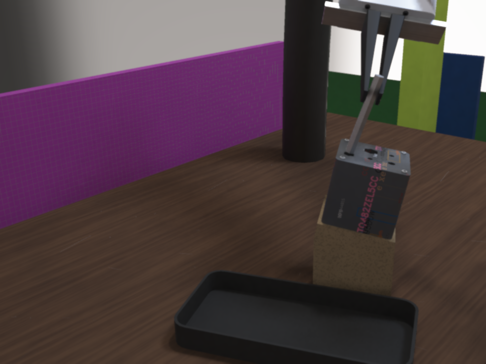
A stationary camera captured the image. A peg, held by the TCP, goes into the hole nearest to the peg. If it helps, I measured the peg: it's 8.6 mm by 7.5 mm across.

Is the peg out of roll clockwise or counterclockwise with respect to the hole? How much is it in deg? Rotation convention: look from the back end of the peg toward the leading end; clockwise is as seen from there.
Unclear from this view: probably between 22 deg clockwise and 26 deg counterclockwise. I'd look again from closer, or from another side.
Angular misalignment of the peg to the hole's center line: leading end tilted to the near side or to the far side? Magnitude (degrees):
1 deg to the far side
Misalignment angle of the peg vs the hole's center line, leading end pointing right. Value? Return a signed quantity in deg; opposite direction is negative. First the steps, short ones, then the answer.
Leading end at x=349, y=151
50 mm back along its center line: x=370, y=99
If it were straight, that would be at x=362, y=97
The difference has a component of 7.9 px right
At about 1.2 px/mm, that's 7.9 / 1.2 = 6.6 mm
Its back end leans asin(6.6 / 50) = 8° that way, so its leading end points left
Final answer: -8
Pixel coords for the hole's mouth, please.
x=348, y=154
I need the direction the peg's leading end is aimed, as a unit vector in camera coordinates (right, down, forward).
[-0.27, 0.86, 0.43]
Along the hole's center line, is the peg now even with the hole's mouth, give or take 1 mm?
Yes
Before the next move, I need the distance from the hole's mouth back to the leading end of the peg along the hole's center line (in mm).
0.7
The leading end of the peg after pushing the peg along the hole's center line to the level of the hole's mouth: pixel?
x=349, y=152
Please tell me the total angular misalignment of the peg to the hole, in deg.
8
